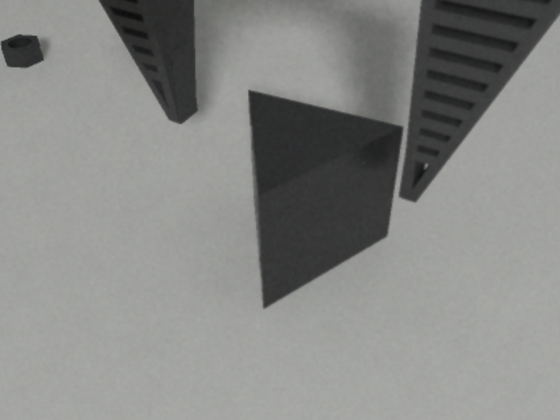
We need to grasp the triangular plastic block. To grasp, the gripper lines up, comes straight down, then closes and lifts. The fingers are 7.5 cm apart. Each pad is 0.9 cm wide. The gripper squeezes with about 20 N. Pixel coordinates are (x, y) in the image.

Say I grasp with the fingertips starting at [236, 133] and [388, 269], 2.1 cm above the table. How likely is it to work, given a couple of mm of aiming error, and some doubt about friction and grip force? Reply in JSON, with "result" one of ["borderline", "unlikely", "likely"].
{"result": "likely"}
